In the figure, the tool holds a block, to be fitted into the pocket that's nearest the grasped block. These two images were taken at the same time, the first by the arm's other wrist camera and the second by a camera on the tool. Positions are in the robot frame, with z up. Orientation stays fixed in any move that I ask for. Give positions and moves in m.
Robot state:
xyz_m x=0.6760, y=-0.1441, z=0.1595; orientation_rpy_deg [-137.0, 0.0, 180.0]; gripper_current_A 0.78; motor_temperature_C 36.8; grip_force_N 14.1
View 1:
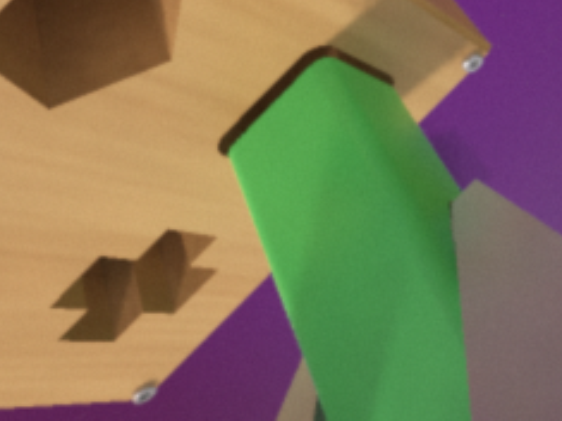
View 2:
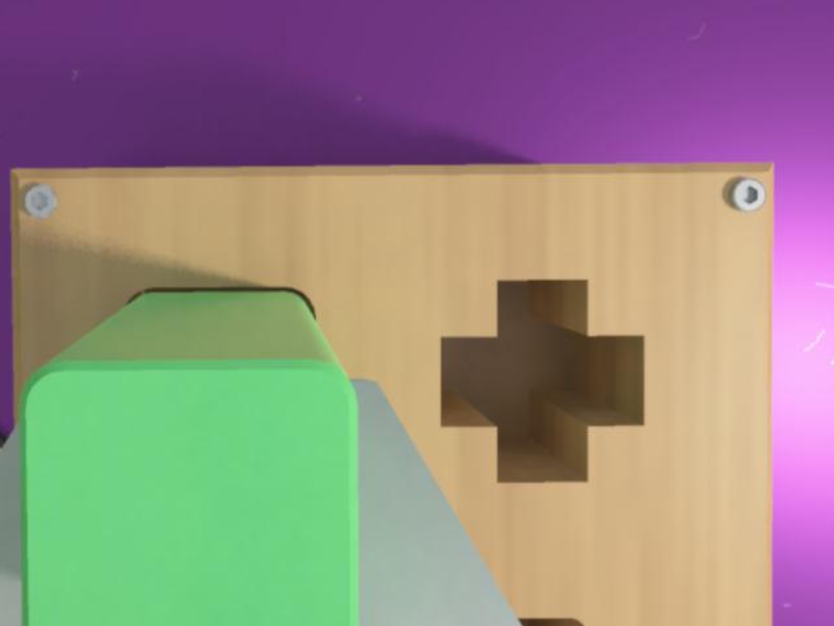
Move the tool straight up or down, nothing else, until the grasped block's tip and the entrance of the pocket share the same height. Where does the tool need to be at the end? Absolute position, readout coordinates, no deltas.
x=0.6760, y=-0.1441, z=0.1580
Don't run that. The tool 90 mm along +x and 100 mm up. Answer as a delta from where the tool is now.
x=0.0900, y=0.0000, z=0.1000
